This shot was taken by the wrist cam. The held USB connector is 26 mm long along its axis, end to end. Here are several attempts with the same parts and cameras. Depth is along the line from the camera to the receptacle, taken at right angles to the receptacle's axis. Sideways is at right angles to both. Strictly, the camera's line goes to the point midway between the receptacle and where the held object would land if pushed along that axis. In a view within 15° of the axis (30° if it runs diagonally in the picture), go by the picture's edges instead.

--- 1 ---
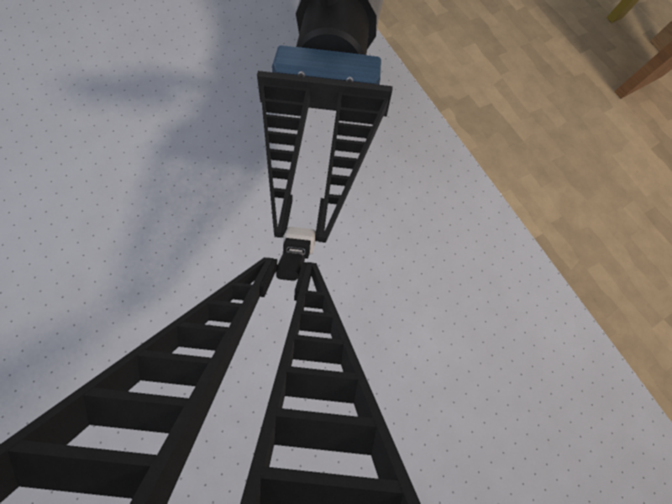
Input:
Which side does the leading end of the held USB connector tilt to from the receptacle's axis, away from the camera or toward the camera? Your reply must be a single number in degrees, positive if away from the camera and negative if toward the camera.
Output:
0.0
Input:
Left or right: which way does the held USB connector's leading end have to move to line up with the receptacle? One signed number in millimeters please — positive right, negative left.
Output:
0.0
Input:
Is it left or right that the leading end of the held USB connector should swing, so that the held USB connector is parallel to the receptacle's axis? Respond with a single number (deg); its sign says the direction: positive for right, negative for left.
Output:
0.0
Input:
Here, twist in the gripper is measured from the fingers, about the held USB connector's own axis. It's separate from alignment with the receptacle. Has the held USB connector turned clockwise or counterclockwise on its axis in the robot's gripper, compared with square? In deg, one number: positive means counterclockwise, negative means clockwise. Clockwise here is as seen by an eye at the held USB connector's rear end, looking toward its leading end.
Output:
0.0
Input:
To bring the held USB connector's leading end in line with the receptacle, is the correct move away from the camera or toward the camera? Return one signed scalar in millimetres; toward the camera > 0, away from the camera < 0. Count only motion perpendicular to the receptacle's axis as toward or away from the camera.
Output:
-0.1
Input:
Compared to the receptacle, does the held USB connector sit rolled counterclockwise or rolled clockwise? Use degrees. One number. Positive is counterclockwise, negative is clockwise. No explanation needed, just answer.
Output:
0.0
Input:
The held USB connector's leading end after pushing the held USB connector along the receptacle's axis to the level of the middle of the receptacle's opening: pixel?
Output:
(296, 250)
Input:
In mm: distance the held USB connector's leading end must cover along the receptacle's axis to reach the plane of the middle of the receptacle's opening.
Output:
3.0 mm

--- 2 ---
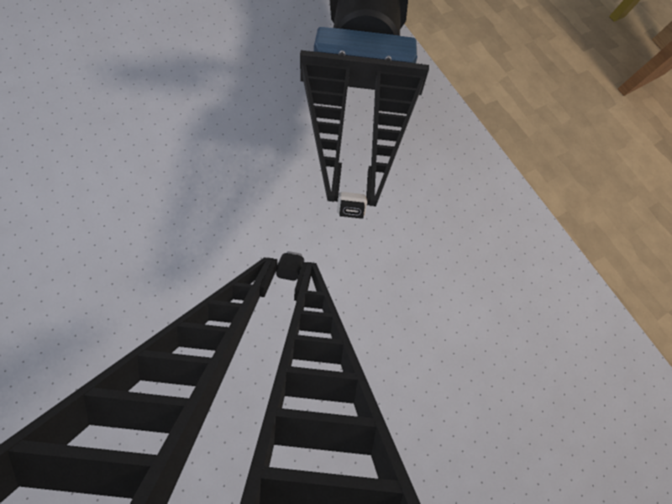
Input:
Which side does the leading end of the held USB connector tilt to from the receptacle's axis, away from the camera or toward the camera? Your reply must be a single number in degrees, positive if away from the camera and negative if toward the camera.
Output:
2.1
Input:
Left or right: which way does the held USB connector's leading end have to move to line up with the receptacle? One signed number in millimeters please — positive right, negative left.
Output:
25.1
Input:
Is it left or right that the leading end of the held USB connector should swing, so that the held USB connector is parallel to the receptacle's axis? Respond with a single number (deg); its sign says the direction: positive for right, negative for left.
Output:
0.5
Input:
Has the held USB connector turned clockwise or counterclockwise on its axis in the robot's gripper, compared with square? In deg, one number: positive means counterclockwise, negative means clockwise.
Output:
-5.4
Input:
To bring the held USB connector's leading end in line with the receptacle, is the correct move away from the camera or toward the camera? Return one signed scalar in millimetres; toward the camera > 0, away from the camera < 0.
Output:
21.6
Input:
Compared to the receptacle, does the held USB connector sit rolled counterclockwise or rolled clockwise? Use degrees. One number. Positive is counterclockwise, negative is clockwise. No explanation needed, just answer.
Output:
-5.4
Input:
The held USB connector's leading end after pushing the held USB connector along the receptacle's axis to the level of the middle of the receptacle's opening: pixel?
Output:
(300, 239)
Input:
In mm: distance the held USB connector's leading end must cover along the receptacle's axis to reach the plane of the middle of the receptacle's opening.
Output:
Can't tell exactly from nearly end-on: about 6 to 27 mm. A side view would help.

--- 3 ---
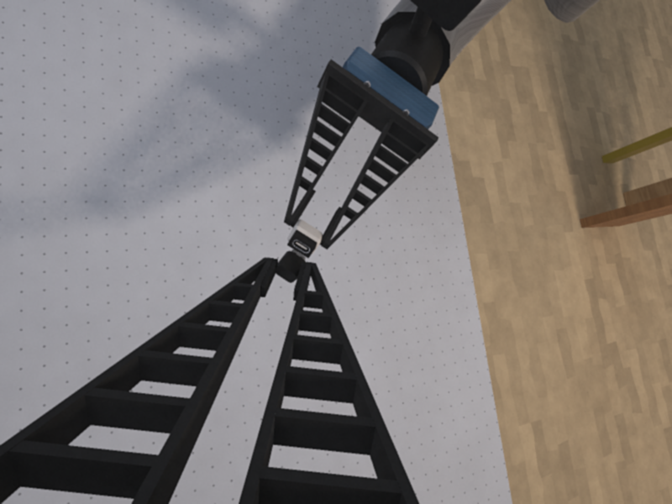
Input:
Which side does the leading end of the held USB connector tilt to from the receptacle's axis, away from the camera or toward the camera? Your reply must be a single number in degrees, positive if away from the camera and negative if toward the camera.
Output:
0.9
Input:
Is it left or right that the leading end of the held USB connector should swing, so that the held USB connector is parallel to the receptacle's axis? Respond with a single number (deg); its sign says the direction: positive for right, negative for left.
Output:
-4.4
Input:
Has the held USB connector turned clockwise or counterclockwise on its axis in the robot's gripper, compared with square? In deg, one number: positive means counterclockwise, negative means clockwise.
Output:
-27.9
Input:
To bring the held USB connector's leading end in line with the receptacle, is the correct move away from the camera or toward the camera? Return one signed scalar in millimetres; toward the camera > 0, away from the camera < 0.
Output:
2.4
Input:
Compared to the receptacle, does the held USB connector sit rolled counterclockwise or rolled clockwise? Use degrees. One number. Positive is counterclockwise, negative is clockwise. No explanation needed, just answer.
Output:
-0.6
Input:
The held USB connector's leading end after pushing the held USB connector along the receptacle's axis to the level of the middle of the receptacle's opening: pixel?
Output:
(300, 250)
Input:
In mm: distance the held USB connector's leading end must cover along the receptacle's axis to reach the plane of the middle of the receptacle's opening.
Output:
6.0 mm

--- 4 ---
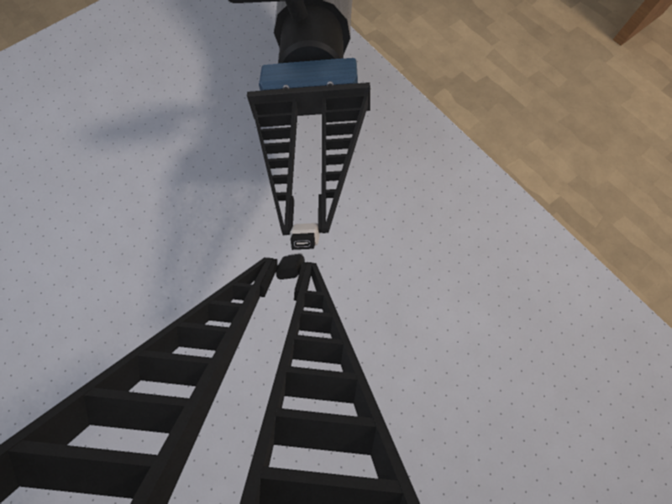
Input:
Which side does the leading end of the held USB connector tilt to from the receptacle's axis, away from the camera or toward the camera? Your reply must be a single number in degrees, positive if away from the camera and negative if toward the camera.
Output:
5.0
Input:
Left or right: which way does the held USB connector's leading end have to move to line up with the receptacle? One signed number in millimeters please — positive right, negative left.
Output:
1.3
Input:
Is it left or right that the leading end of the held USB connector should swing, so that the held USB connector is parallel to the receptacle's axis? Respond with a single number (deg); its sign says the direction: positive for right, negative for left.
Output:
-1.7
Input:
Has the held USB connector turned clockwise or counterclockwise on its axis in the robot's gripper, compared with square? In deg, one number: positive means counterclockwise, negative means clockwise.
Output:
14.1
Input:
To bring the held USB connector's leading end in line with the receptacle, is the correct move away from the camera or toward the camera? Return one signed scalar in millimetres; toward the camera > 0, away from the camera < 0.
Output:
-3.7
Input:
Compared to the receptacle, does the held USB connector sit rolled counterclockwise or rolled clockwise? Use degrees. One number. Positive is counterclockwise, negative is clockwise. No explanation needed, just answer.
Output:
4.2
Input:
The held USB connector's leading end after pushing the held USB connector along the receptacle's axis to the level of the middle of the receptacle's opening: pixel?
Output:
(301, 237)
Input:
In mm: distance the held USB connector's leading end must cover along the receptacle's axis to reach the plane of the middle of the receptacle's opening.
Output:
28.3 mm

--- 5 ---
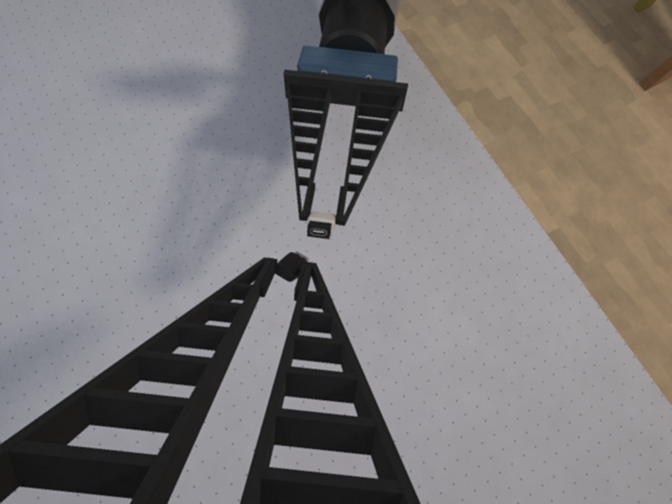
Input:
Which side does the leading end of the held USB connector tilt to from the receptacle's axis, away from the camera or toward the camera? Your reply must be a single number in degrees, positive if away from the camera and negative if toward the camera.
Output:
3.3
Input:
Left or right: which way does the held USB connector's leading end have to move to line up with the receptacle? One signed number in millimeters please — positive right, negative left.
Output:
3.6
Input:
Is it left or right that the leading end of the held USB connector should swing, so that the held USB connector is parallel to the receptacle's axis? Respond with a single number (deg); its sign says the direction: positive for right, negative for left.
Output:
-9.0
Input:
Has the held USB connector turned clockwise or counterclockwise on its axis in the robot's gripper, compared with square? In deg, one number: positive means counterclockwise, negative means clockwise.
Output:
-22.2
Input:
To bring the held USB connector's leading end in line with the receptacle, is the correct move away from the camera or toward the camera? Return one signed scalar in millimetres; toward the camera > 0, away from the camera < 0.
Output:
3.3
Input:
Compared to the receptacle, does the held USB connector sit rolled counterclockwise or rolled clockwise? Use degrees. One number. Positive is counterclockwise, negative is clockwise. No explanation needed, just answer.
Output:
-21.6
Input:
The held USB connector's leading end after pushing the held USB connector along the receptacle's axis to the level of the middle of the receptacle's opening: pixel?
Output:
(310, 234)
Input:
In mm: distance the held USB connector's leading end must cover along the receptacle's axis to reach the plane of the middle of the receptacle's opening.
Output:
32.0 mm

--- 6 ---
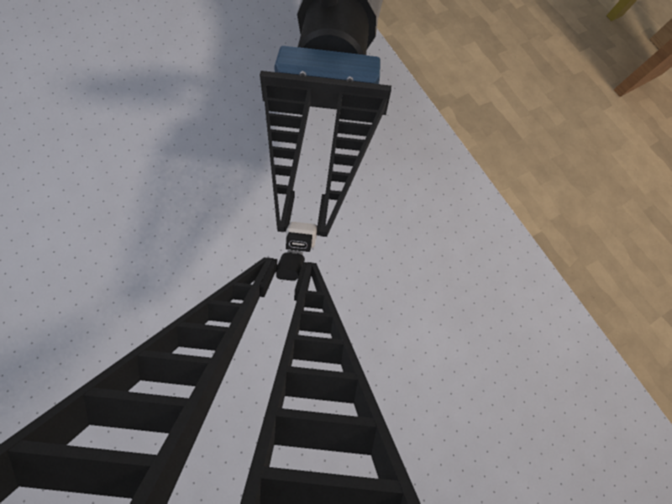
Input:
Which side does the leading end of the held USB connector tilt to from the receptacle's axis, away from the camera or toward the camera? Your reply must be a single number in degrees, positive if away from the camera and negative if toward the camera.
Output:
0.0
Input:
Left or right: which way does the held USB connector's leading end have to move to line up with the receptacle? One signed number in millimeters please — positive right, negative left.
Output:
0.0
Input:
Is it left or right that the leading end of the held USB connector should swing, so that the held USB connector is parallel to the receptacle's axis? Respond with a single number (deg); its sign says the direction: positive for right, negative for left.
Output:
0.0
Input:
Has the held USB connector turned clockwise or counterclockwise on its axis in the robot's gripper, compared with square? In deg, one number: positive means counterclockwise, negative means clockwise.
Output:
0.0
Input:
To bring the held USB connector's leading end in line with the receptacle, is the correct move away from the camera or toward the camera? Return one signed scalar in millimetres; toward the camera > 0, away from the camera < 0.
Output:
0.0
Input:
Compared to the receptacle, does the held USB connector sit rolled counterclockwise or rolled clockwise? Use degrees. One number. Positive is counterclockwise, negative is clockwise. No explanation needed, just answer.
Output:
0.0
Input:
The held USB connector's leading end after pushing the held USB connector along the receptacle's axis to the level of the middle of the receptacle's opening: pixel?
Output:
(298, 244)
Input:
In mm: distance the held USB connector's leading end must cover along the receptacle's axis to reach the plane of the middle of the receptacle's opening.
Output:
11.8 mm

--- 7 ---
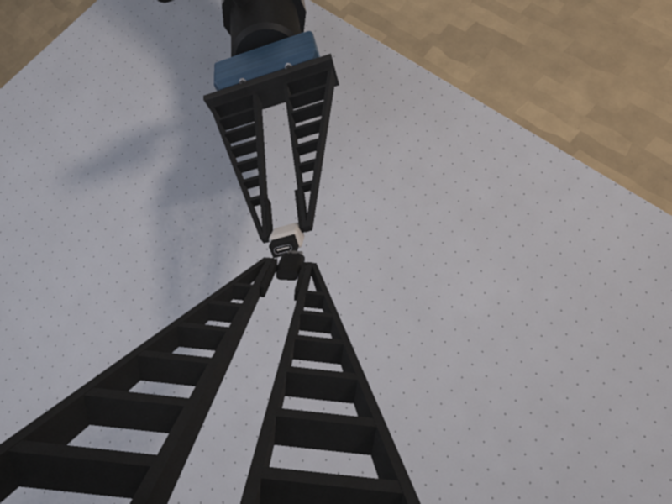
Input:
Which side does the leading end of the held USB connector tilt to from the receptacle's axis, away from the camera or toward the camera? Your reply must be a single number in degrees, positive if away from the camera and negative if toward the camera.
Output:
2.1
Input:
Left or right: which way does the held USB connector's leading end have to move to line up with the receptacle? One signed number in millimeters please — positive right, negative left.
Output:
-6.5
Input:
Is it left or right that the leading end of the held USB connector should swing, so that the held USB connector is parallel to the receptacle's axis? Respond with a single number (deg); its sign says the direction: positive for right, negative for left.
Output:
-1.6
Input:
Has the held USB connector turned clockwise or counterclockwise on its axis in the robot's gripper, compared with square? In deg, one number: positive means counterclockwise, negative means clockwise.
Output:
4.3
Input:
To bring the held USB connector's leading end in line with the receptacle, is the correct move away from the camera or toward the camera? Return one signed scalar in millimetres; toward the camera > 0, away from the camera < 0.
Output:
-2.4
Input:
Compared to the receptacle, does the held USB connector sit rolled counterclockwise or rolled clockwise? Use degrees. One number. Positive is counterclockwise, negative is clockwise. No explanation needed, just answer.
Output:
-17.9
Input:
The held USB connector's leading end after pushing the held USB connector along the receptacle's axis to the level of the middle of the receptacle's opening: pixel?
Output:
(296, 249)
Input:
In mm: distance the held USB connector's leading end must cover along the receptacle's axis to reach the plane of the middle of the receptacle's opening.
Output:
4.6 mm
